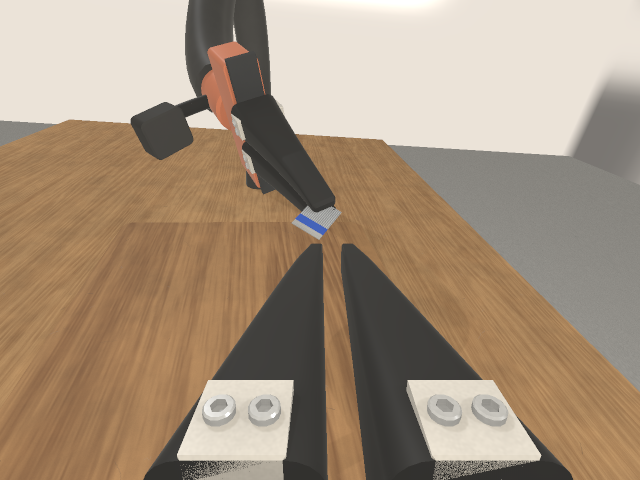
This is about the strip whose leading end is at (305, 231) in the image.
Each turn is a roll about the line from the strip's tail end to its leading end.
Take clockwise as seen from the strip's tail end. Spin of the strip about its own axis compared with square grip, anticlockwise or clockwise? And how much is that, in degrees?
Anticlockwise, 15 deg

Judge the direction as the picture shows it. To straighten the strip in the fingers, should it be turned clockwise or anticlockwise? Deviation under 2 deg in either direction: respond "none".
Anticlockwise

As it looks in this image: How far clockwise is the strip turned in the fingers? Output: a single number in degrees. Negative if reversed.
15

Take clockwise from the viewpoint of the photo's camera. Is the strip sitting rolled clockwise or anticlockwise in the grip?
Clockwise
